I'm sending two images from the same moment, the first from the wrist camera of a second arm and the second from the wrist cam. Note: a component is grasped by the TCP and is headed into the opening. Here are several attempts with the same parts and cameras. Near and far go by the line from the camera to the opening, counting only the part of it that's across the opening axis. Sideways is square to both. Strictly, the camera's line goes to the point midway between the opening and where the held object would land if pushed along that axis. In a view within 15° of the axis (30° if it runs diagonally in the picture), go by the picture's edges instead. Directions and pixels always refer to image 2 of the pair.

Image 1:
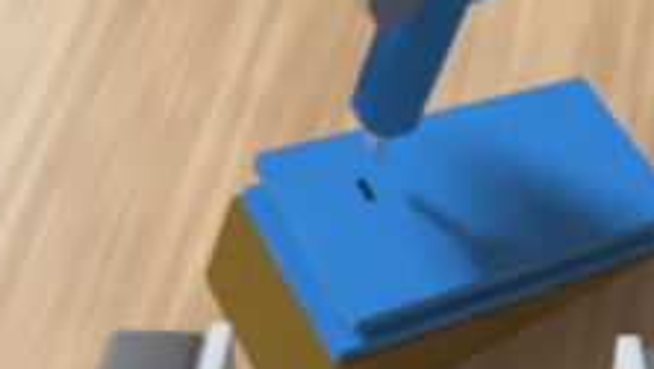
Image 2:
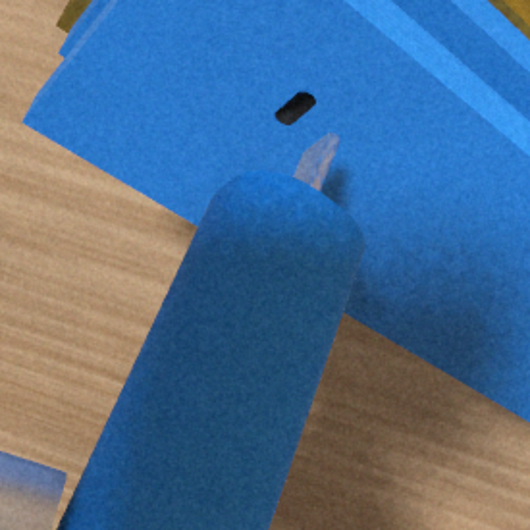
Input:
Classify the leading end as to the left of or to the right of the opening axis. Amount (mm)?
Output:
right, 3.4 mm

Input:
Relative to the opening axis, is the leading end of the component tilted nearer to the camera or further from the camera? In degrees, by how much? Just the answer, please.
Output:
further, 1 degree

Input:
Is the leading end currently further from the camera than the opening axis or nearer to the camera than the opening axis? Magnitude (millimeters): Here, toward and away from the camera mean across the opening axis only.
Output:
nearer, 4.3 mm

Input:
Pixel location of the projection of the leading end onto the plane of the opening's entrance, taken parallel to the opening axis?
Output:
(338, 94)

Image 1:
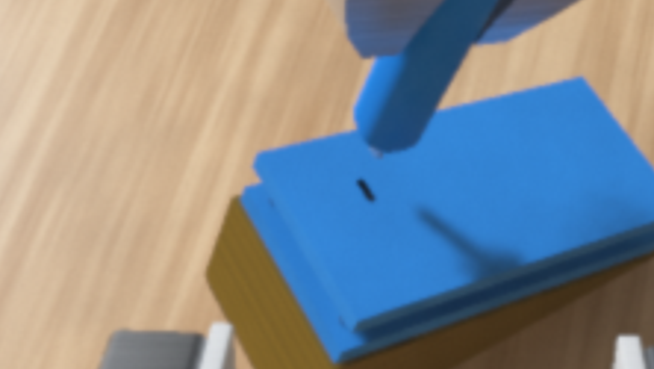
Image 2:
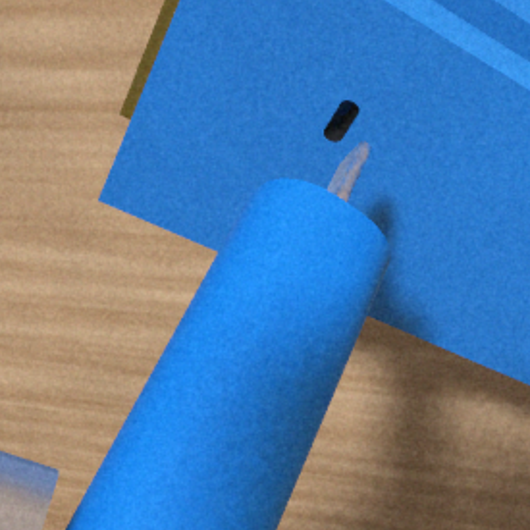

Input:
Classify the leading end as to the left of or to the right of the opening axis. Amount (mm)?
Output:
right, 2.0 mm

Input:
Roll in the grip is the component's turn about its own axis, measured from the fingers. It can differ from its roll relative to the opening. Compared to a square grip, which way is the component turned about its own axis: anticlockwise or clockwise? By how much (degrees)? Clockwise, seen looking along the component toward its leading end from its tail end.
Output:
anticlockwise, 1 degree

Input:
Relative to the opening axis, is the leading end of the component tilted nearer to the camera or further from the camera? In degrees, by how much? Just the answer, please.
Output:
nearer, 6 degrees

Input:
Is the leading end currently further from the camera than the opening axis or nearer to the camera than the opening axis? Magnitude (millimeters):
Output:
nearer, 3.3 mm

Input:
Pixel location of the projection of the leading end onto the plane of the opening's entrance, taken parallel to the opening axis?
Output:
(366, 102)

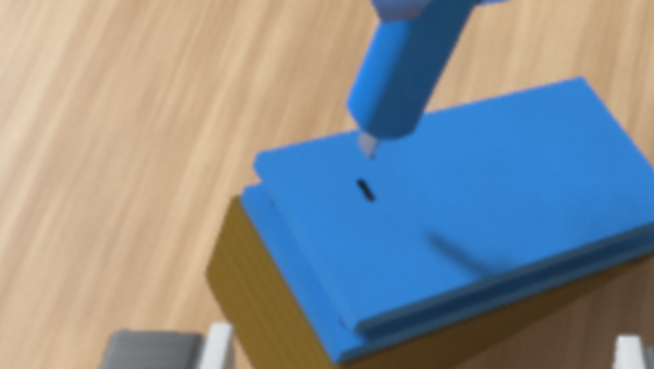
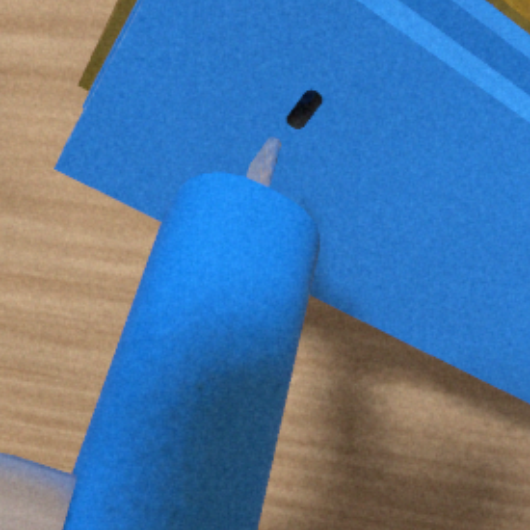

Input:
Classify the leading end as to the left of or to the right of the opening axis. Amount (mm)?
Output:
left, 2.4 mm

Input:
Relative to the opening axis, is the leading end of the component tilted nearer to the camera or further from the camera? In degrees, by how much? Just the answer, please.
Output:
0 degrees

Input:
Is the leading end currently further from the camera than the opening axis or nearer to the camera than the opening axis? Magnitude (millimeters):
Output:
nearer, 2.7 mm

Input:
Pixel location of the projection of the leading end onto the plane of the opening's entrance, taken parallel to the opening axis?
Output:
(286, 81)
